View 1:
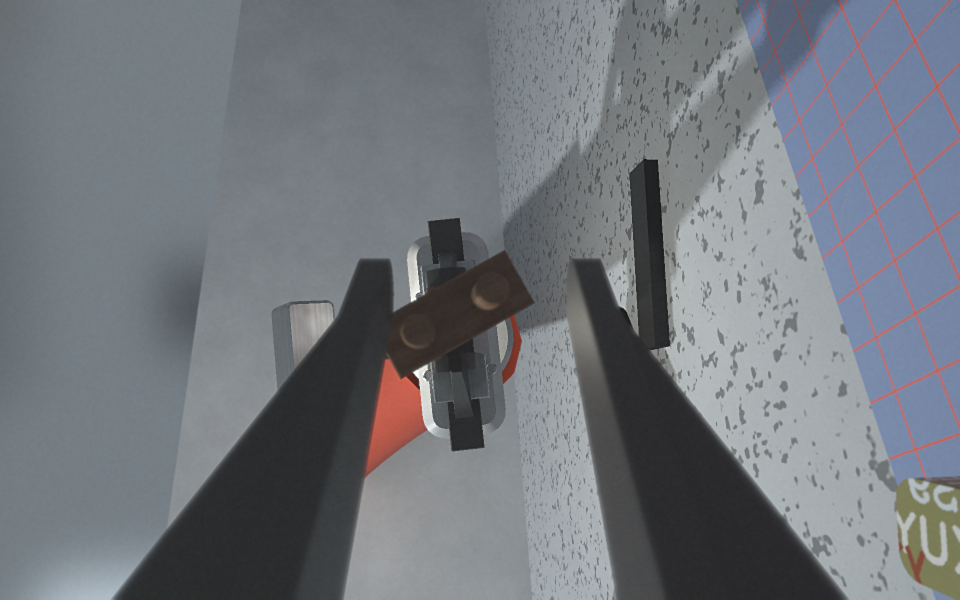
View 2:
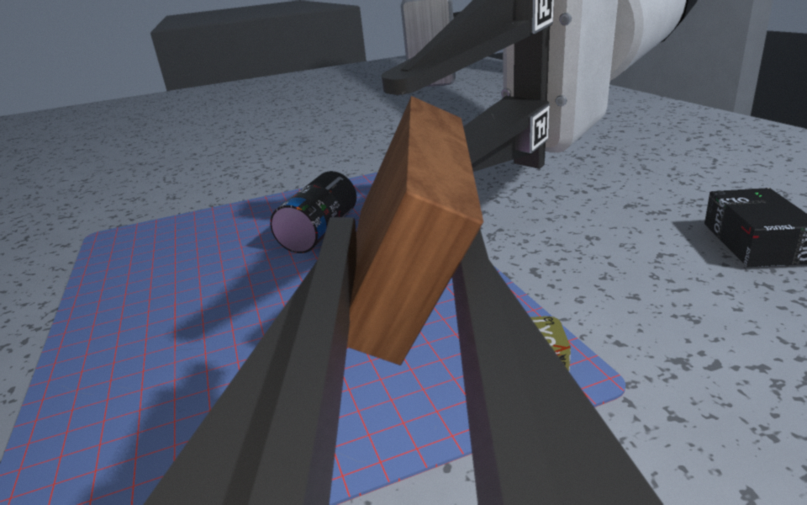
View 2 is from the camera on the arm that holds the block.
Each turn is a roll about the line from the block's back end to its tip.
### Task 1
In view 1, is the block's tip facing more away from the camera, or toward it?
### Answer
toward
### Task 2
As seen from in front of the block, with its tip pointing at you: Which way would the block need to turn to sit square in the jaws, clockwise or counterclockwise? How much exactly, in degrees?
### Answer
23° clockwise
